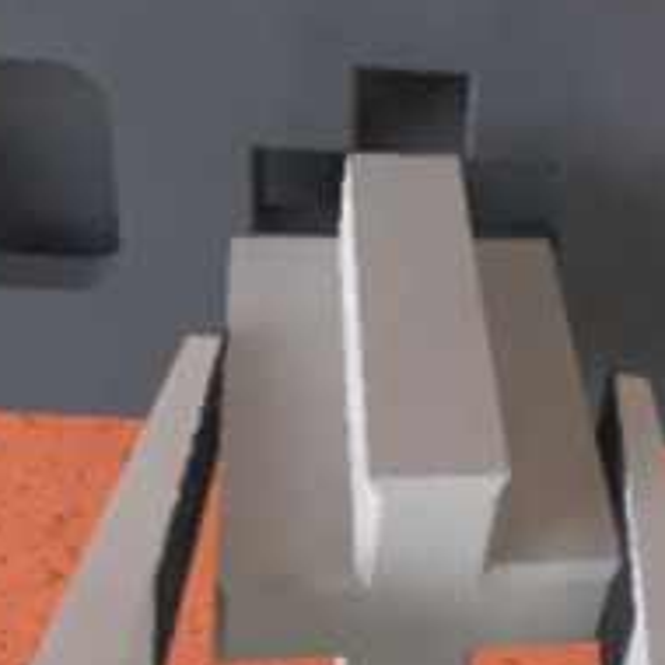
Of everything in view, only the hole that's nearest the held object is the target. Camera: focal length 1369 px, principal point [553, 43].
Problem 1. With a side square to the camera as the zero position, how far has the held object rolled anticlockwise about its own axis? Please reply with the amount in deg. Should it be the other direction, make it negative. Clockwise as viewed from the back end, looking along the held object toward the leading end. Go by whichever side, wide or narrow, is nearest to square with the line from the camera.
-8.6

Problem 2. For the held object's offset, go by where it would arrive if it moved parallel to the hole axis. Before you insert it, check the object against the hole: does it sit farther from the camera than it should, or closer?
Farther

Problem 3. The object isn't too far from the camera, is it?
Yes, it is.

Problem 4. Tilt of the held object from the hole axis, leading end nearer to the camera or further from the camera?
nearer

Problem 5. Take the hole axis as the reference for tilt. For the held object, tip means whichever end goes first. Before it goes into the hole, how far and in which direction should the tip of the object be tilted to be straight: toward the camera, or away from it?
2.6° away from the camera

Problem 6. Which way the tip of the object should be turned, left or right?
It should be turned to the right.

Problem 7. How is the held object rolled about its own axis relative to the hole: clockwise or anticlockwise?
clockwise

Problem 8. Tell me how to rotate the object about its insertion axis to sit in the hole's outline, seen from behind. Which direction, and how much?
Counterclockwise, 3.0 degrees

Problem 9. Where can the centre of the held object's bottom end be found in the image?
[388, 270]

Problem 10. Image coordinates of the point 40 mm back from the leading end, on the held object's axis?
[414, 566]

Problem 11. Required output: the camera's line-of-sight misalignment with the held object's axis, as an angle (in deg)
42.9 deg

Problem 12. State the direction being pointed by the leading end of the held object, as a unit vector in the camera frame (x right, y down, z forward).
[-0.16, -0.55, 0.82]

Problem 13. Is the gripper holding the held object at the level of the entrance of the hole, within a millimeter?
no

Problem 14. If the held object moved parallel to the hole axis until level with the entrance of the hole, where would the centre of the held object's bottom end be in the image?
[394, 223]
